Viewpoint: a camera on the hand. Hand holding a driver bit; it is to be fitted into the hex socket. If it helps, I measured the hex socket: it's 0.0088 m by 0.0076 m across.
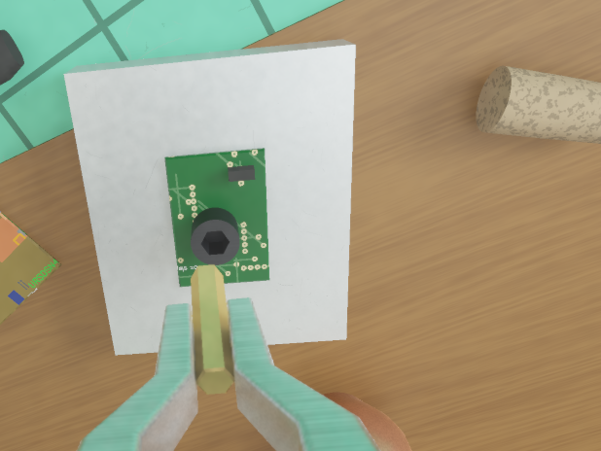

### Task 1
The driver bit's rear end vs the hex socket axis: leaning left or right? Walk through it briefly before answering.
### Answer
Tip at (206, 276)
30 mm back along its center line: (213, 352)
If it were straight, that would be at (206, 336)
The difference has a component of 5.7 px right
At about 4.65 px/mm, that's 5.7 / 4.65 = 1.2 mm
Its rear end leans asin(1.2 / 30) = 2° that way, so its tip points left
So: right

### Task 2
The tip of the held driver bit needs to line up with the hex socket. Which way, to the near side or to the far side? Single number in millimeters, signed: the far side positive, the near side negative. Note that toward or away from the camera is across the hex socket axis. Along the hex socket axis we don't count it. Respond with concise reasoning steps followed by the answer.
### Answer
Tip at (206, 276), hex socket at (215, 242)
Gap along the axis ≈ 29.7 mm
Pushed straight in, it lands at (206, 233)
Its miss has a component of 9.7 px to the near side
Scale that way ≈ 3.08 px/mm
Offset = 9.7 / 3.08 = 3.1 mm
So: +3.1

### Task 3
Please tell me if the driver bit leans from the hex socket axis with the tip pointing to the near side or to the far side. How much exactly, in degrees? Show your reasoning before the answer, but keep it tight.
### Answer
If it were straight, the driver bit would be seen about 26° from end-on
It's seen about 34° from end-on
Its rear end leans 34 - 26 = 8° to the far side, so its tip points to the near side
So: near side, 8°
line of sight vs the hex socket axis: 22°
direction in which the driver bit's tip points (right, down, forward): [-0.02, -0.59, 0.81]
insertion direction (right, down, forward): [0.03, -0.47, 0.88]
